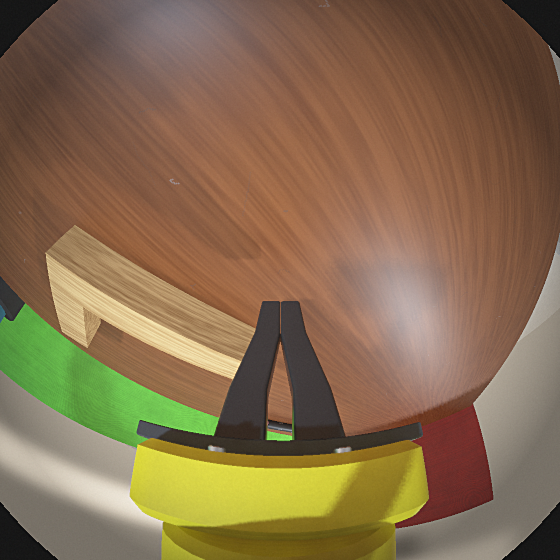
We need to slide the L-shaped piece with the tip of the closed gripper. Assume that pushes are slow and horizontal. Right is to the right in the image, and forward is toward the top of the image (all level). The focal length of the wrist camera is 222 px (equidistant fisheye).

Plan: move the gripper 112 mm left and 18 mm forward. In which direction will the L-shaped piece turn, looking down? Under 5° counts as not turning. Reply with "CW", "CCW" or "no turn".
CCW

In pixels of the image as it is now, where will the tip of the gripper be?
(90, 279)

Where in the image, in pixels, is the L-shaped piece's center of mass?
(120, 309)

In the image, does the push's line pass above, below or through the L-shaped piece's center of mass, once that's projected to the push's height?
Above it

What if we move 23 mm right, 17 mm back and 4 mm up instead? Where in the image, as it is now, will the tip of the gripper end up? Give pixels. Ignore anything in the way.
(323, 333)

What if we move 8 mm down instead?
(280, 296)
